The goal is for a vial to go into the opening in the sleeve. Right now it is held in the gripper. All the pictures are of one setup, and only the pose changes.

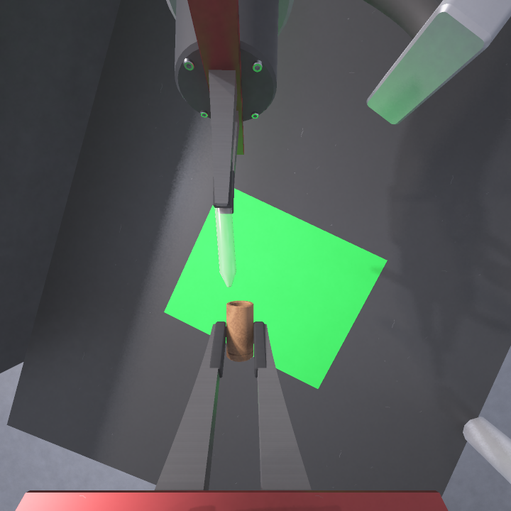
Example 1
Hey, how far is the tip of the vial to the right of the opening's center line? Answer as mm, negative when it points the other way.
-5.9
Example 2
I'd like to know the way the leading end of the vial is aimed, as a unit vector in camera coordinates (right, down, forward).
[0.07, 1.00, 0.02]
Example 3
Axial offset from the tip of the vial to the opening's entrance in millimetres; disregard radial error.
8.8 mm

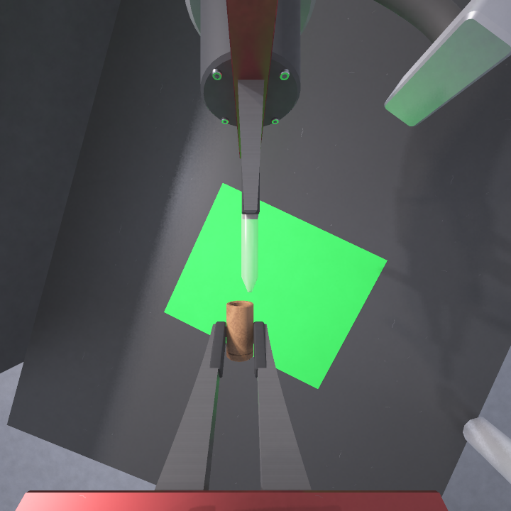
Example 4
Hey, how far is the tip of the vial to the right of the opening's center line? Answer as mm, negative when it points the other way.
5.5
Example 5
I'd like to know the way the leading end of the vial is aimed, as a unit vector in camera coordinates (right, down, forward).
[0.00, 1.00, 0.00]
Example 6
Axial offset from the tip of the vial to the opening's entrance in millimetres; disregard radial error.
5.7 mm

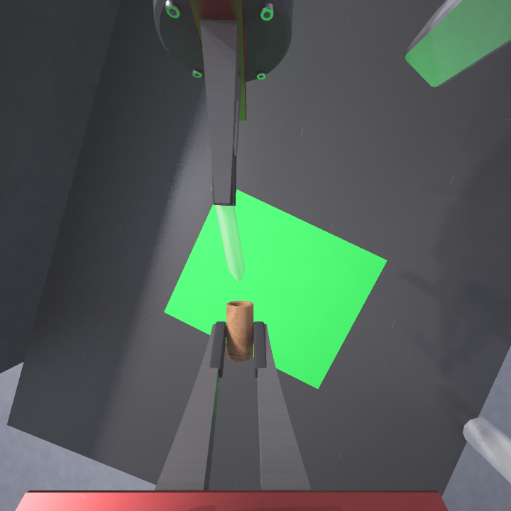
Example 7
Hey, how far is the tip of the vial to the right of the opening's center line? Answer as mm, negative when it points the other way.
-0.3
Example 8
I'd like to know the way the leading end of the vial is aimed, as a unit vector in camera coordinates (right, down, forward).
[0.16, 0.92, 0.35]
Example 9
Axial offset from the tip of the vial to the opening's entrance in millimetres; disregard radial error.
11.7 mm

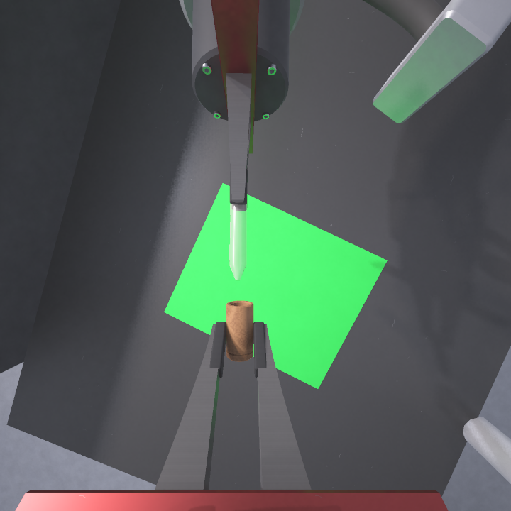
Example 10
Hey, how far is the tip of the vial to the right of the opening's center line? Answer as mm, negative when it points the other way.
-1.2
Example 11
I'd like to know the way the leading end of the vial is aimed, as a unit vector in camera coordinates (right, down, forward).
[0.00, 0.98, -0.20]
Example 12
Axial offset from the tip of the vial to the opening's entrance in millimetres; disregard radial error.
12.8 mm

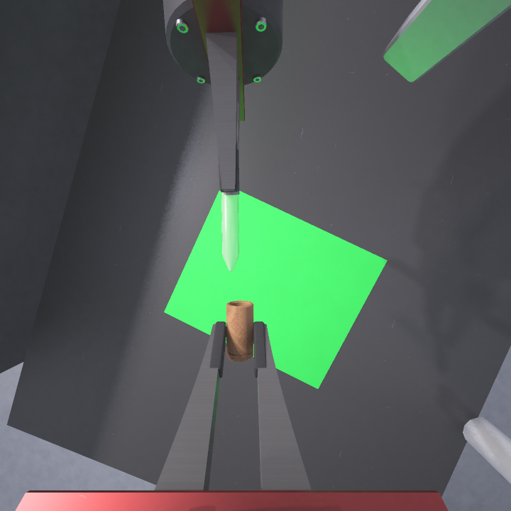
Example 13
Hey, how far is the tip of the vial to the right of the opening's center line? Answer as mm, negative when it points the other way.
-4.9
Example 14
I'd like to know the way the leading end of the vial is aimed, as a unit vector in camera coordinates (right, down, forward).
[0.02, 1.00, -0.01]
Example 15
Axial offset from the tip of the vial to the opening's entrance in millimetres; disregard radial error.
17.9 mm
